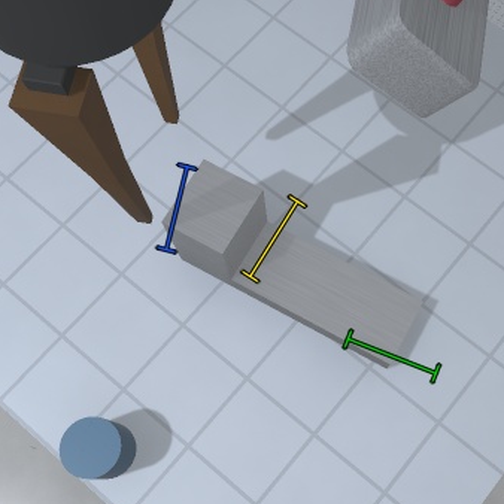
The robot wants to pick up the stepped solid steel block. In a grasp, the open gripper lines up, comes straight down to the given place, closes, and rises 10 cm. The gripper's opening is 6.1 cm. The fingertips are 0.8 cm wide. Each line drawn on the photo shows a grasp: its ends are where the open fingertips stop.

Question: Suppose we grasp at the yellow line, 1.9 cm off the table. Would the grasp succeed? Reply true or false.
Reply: false
